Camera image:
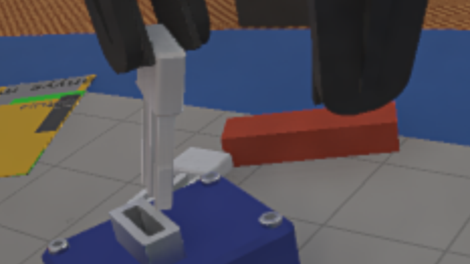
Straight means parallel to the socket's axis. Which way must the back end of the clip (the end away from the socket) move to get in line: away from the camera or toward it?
Away from the camera
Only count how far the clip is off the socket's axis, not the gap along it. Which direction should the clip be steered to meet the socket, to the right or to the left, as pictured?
It should be steered to the left.
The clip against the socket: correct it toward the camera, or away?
toward the camera
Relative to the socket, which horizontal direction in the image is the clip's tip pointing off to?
Left
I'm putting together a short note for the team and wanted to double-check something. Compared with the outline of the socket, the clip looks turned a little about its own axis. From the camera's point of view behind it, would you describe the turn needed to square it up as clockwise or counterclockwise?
Counterclockwise
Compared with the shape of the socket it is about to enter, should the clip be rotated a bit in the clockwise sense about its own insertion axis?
No
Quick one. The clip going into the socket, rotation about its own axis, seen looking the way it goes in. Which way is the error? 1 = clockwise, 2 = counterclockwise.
1
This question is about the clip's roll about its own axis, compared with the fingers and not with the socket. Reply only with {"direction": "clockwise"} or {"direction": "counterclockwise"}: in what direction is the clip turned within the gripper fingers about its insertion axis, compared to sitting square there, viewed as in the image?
{"direction": "clockwise"}
